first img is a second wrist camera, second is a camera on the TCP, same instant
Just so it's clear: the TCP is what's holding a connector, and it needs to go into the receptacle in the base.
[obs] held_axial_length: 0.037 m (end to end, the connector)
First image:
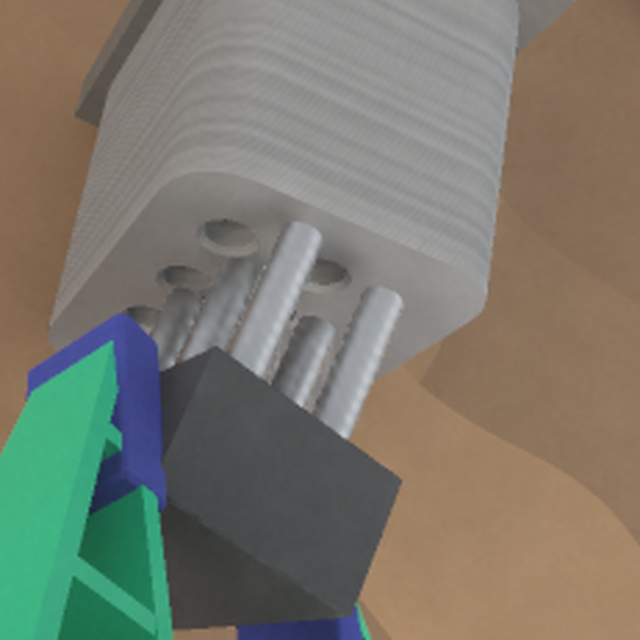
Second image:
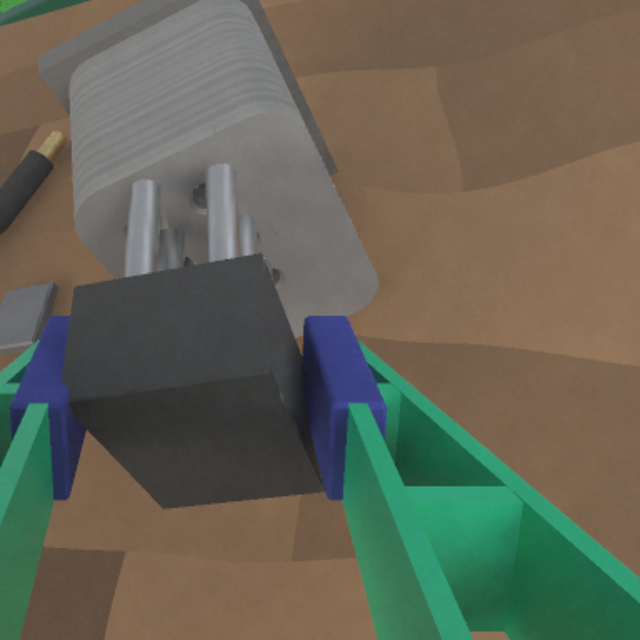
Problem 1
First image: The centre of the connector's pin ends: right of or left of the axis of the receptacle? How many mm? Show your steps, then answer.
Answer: Leading end at (279, 299), receptacle at (228, 300)
Gap along the axis ≈ 2.8 mm
Pushed straight in, it lands at (282, 279)
Its miss has a component of 49.4 px right
Scale that way ≈ 8.28 px/mm
Offset = 49.4 / 8.28 = 6.0 mm
Answer: 6.0 mm right

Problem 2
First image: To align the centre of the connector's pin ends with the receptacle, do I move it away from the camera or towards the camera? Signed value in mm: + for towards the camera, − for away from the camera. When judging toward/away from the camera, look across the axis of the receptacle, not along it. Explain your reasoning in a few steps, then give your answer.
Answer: The first image: leading end at (279, 299), receptacle at (228, 300)
The second image: leading end at (205, 230), receptacle at (209, 256)
Let g be the gap along the axis, d the offset away from the first image's camera, and s the offset to the right in the first image
s ≈ 6.0 mm
In the first image it looks -1.2 mm out along the axis: 0.86 g + 0.5 d - 0.01 s = -1.2
In the second image it looks 0.5 mm across the axis (right is positive): 0.61 d + 0.79 s = 0.5
Solving: g = 2.7 mm, d = -7.0 mm
Answer: -7.0

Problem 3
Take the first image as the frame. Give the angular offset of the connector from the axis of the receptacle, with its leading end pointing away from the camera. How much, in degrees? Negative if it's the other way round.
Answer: 1

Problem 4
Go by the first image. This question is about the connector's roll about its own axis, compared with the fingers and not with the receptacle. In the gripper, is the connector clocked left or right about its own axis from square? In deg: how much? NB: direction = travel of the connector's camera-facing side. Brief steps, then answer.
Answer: Across its leading end, its midline runs from (229, 261) to (326, 335)
Square in the fingers, that would run from (242, 257) to (313, 338)
So it's rolled about 17° left
Answer: 17 deg left

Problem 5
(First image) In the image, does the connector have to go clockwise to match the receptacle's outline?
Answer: No.

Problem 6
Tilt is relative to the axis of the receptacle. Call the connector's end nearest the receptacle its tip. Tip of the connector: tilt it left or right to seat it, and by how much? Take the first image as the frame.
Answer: Left by 12°

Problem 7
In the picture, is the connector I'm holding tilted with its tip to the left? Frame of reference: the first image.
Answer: No

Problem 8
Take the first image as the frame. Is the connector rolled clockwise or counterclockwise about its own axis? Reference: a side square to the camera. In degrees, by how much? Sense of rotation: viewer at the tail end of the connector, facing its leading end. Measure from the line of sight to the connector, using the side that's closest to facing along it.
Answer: 24 deg clockwise
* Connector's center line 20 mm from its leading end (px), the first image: (215, 442)
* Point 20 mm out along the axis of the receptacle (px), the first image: (199, 446)
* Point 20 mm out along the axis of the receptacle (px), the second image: (230, 349)
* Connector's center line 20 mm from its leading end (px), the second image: (206, 338)
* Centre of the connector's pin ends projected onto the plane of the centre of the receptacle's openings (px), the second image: (202, 218)

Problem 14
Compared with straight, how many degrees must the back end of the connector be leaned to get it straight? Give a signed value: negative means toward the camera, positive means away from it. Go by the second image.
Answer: -6°
